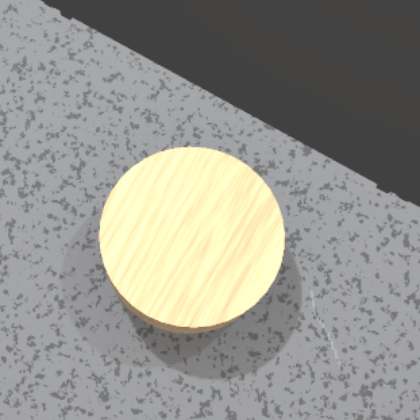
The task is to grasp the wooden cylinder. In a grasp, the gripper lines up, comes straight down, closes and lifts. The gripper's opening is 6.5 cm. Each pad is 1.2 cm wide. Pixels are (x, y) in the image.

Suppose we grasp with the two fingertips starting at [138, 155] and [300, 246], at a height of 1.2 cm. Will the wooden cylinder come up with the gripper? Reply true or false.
true
